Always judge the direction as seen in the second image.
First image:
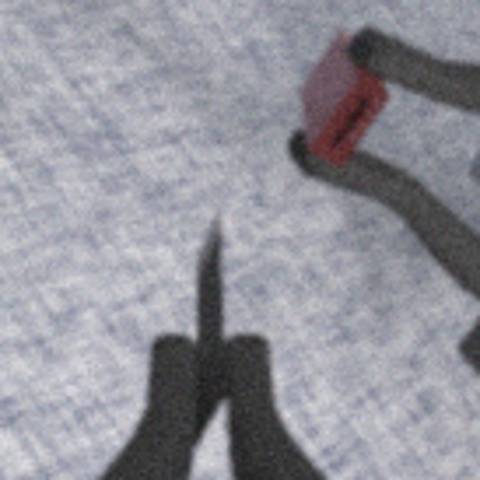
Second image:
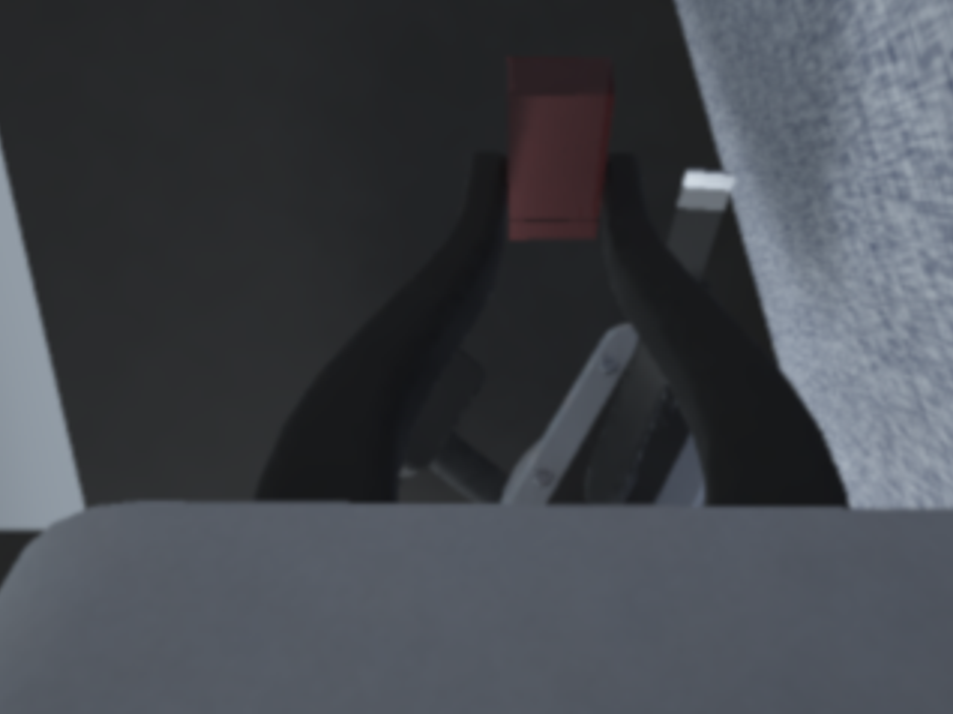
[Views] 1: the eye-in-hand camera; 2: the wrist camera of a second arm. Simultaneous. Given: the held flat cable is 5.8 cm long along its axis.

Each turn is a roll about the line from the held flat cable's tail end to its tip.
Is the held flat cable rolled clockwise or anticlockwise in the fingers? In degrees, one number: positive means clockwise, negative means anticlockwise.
-27
